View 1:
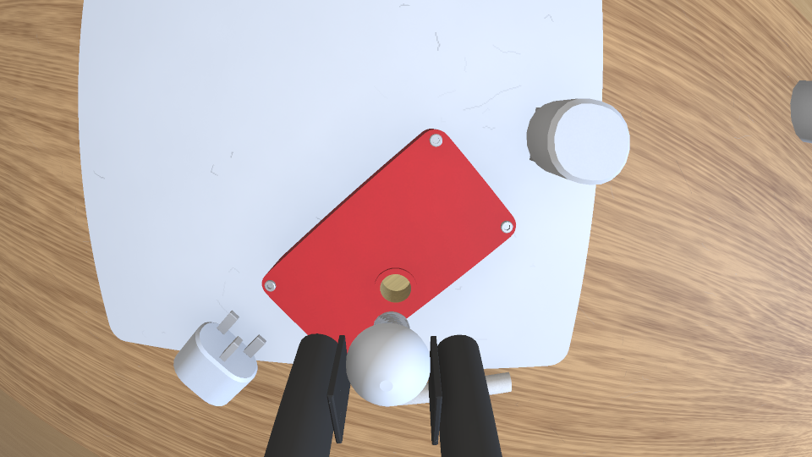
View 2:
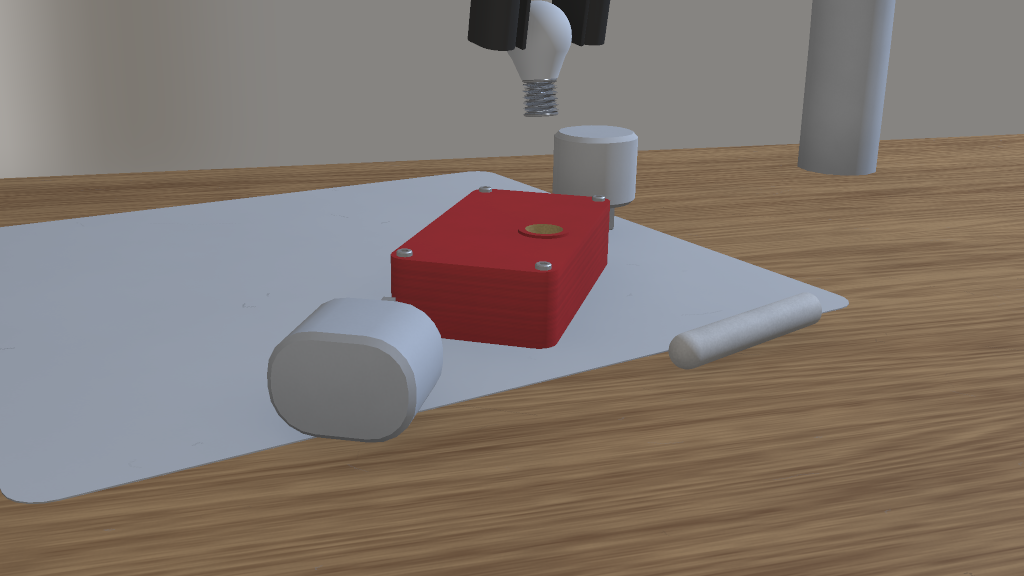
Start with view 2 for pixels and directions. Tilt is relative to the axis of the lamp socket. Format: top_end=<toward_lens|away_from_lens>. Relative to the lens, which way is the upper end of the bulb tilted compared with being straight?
top_end=away_from_lens

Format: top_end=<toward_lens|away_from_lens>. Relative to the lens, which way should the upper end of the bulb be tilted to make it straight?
top_end=toward_lens

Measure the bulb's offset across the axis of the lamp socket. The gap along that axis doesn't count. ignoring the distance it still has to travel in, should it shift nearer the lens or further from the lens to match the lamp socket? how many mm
nearer the lens, 2 mm

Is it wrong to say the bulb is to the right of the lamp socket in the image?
Yes

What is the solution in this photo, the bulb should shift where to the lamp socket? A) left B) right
B

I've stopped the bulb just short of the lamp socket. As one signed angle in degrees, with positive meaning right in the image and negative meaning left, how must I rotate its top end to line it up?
4°
